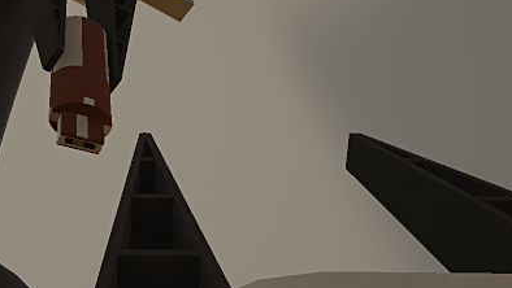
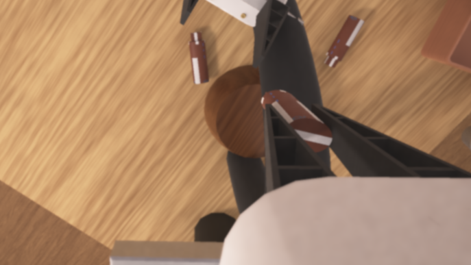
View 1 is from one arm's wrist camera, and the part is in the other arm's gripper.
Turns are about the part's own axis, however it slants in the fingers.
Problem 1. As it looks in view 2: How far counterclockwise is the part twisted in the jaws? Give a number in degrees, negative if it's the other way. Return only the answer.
-13.5

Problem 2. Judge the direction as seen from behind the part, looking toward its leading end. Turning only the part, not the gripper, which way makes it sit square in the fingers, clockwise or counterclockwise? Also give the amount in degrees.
Counterclockwise, 13.5°
